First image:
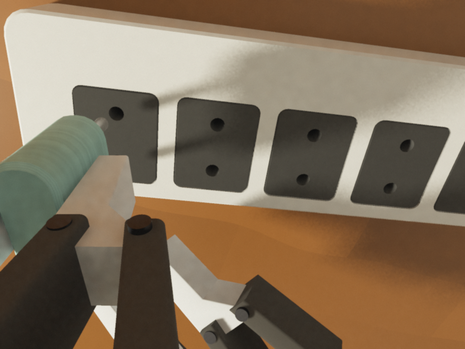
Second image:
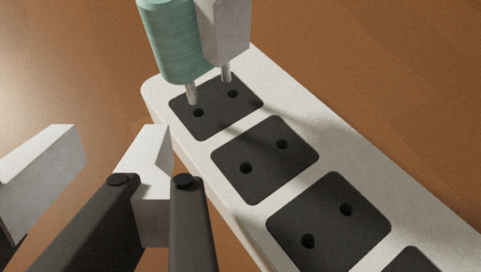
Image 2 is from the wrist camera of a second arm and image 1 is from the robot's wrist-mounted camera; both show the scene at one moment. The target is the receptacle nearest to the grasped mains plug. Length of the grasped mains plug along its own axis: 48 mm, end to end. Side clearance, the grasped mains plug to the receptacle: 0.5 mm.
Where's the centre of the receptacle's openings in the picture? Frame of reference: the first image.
(117, 138)

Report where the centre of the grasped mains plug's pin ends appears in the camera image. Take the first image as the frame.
(107, 148)

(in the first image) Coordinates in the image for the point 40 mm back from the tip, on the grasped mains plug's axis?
(53, 215)

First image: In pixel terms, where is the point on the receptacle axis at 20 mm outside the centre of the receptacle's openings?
(101, 163)

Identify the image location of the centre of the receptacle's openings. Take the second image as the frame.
(215, 103)

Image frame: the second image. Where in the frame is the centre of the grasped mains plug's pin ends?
(210, 91)

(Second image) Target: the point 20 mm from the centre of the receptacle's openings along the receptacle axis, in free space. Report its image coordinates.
(211, 70)

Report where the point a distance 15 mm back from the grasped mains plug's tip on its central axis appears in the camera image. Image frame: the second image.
(205, 63)

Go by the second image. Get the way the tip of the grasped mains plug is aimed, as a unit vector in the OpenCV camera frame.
[0.05, 0.60, 0.80]

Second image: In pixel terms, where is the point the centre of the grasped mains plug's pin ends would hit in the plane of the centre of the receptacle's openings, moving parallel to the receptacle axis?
(212, 101)

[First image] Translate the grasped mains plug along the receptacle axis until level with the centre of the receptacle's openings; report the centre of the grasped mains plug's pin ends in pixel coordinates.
(113, 140)

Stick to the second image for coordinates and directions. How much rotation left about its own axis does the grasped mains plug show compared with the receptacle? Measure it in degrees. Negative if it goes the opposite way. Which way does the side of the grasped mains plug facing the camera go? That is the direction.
-7

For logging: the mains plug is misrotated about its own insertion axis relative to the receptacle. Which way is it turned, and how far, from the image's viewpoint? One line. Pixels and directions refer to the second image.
counterclockwise 7 degrees

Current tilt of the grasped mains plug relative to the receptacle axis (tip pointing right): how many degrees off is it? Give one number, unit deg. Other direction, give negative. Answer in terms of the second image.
2

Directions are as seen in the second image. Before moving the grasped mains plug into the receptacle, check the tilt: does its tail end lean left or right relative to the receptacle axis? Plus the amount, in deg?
Left, 2°

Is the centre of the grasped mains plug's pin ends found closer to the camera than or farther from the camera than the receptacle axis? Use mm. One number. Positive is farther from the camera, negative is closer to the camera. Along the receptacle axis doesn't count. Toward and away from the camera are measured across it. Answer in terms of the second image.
0.9

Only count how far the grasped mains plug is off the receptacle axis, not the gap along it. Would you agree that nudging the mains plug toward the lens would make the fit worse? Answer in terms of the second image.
No

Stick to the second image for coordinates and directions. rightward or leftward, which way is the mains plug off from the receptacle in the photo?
leftward

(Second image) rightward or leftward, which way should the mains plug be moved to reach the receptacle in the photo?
rightward

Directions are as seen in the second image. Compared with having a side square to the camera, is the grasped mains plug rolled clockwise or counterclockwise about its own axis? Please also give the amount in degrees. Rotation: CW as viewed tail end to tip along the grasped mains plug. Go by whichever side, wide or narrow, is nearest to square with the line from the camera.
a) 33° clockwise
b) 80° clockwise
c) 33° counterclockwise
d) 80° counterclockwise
c

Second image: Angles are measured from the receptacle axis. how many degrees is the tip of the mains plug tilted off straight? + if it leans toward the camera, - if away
+3°

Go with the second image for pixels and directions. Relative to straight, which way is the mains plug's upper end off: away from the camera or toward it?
Its upper end is off away from the camera.
